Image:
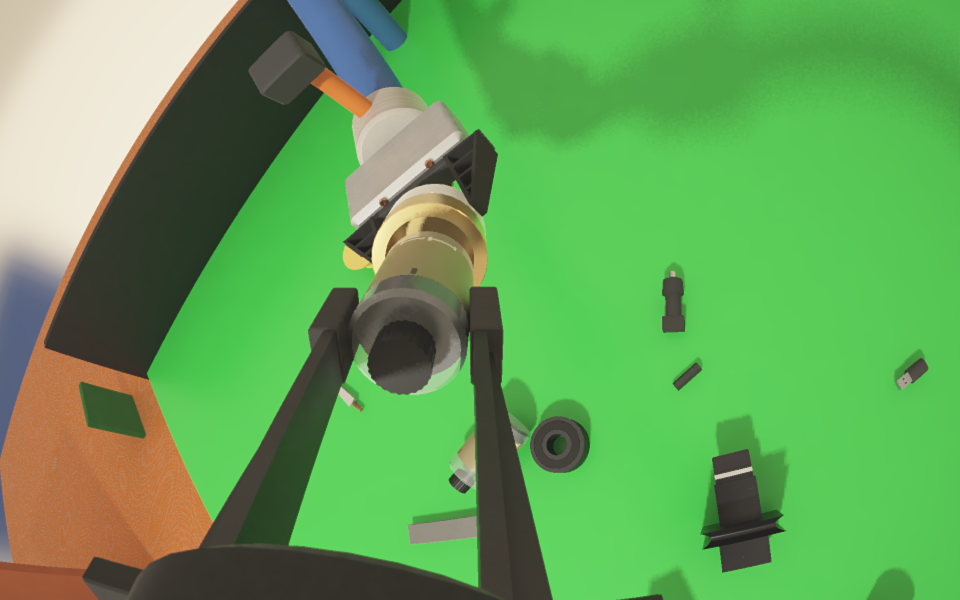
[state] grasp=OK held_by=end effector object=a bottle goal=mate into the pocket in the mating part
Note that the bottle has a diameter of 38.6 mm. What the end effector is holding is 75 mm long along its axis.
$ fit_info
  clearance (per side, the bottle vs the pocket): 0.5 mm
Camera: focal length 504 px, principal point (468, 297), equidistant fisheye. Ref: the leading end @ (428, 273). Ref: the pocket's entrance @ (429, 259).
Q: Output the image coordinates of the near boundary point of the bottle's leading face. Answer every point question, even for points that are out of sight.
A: (437, 235)
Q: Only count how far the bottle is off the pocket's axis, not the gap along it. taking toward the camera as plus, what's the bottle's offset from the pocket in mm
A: -2.1 mm
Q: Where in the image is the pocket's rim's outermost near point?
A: (438, 217)
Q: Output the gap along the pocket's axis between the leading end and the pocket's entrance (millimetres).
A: 10.8
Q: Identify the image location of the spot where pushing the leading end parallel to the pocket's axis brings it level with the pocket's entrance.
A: (430, 264)
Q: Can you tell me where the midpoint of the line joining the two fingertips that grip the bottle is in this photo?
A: (414, 312)
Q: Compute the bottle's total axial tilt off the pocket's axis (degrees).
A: 2
